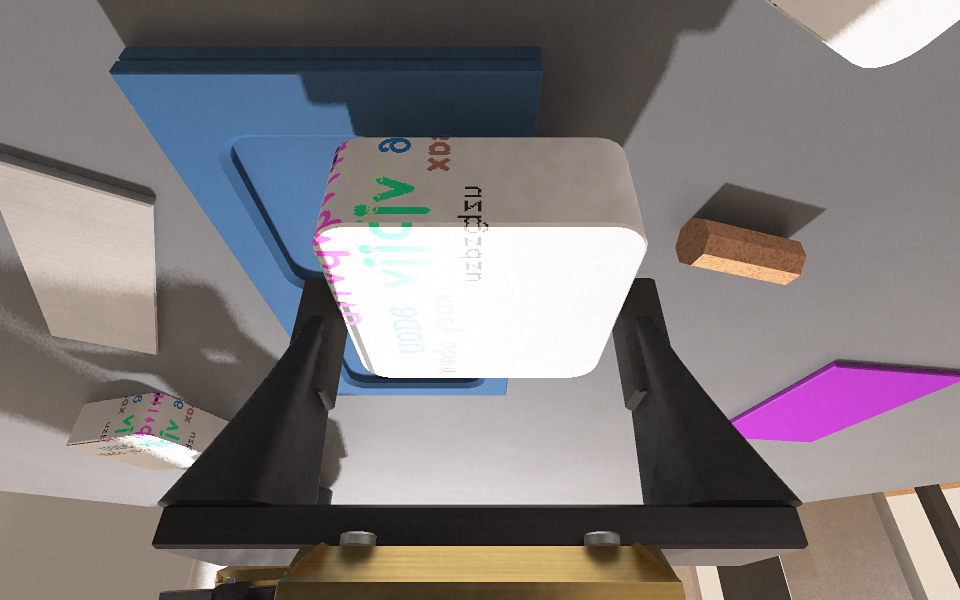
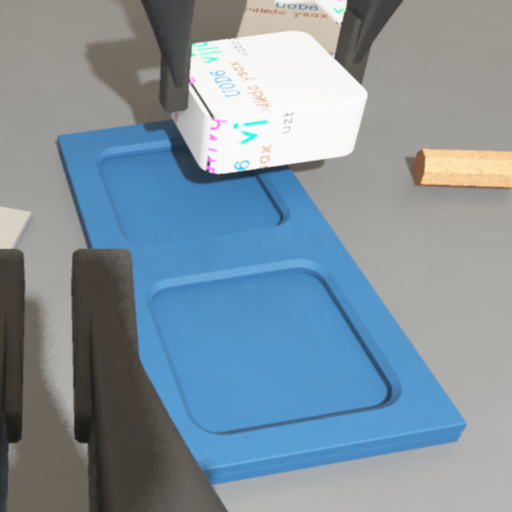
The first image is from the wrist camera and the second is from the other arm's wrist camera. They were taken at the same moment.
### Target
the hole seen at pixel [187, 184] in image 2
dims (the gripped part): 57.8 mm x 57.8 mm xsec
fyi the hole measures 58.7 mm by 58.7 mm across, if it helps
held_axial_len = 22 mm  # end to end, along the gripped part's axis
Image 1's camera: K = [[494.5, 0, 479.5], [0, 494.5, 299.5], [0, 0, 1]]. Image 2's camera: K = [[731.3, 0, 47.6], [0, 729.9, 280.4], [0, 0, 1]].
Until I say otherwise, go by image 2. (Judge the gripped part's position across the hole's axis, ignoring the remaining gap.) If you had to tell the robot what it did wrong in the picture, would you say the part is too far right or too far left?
I'd say it's too far right.
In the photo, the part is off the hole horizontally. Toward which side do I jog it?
The left side
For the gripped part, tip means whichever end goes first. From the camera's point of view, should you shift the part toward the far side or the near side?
The near side
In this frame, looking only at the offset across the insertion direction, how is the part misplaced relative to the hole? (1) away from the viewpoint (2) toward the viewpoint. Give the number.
1
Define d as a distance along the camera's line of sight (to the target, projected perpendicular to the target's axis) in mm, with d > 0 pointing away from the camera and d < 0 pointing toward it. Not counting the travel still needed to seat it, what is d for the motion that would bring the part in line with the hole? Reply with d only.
-23.2
